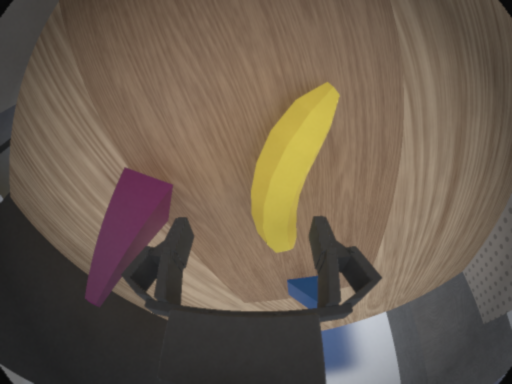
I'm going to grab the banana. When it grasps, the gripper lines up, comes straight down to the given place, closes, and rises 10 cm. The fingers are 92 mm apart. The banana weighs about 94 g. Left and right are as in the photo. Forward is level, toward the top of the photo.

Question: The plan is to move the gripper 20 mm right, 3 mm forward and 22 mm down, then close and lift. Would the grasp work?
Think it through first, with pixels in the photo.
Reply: Open fingertips: (219, 205) and (327, 203)
Their height above the table: 7 mm
Way in: clear.
The fingers overlap it by 24 mm from their tips.
Width at the pads: 36 mm
Once gripped, the pads press on it head-on.
Weight: about 94 g
Center of mass: (284, 192), 21 mm horizontally from the middle of where it's gripped
The pads can hold that.
Answer: Yes.

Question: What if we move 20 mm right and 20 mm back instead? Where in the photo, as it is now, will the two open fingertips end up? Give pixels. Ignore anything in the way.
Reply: (219, 243) and (328, 241)

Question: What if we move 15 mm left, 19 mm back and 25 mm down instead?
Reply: (188, 219) and (285, 219)
